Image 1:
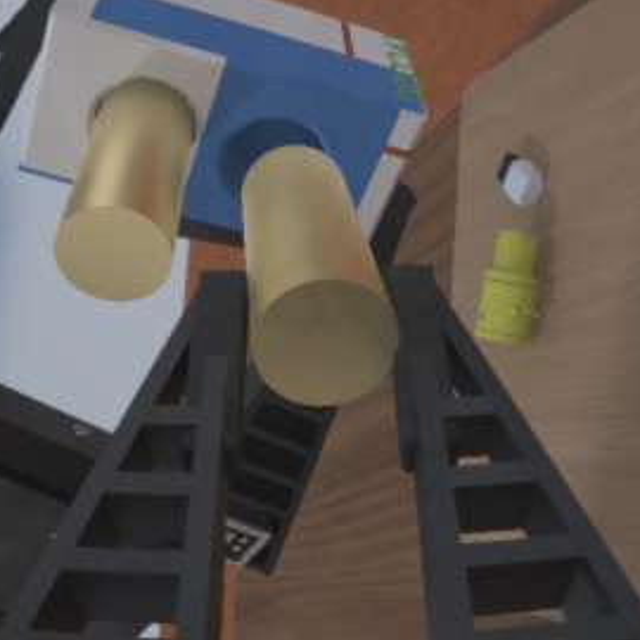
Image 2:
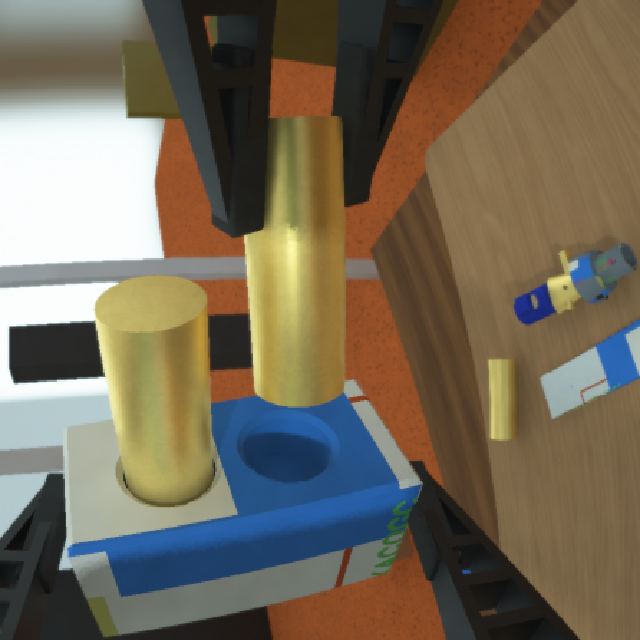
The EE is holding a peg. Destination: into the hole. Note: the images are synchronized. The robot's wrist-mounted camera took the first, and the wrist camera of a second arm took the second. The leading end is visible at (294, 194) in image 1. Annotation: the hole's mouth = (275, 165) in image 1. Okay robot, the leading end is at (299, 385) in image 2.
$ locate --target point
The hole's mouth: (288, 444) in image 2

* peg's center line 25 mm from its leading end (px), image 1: (306, 252)
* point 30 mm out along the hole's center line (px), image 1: (275, 261)
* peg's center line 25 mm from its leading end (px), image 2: (296, 267)
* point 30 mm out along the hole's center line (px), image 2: (298, 327)
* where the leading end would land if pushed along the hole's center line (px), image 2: (294, 432)
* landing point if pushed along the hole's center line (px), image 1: (292, 155)
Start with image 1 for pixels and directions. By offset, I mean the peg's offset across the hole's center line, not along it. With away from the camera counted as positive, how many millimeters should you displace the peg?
2.1 mm
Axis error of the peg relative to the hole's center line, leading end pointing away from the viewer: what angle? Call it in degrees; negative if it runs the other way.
13
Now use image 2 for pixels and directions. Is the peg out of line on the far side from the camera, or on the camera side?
On the far side from the camera, 3.9 mm.
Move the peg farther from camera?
No
